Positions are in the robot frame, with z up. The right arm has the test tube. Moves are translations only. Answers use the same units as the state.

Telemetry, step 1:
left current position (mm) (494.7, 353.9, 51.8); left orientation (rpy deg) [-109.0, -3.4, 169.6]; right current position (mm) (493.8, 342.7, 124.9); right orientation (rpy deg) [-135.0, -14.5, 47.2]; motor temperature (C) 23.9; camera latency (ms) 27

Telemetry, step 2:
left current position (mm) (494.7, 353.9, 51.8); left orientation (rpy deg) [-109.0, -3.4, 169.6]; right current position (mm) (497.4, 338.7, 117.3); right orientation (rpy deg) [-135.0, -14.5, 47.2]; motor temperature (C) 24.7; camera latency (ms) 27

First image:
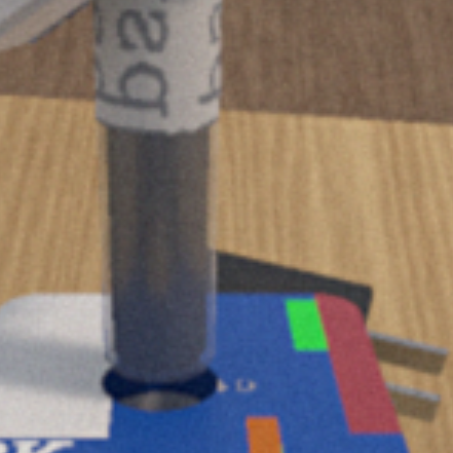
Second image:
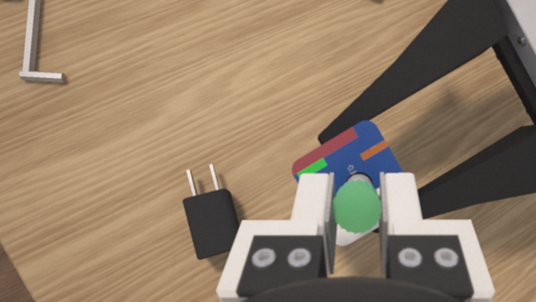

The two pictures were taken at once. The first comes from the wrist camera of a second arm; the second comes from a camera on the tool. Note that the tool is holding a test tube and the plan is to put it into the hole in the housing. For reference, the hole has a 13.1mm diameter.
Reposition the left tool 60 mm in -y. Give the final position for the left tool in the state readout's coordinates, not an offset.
(494.7, 293.9, 51.8)
